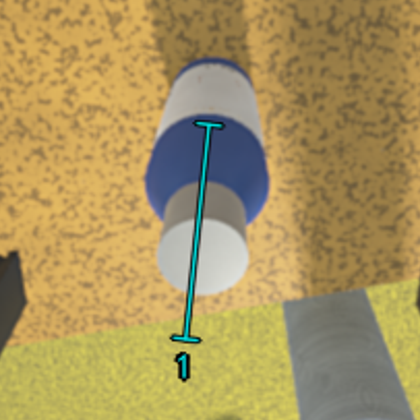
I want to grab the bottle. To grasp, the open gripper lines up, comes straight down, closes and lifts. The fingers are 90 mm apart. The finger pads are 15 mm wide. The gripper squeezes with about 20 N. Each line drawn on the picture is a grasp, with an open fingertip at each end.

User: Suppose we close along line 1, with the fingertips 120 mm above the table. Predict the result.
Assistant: It's held firmly, and lifts cleanly.
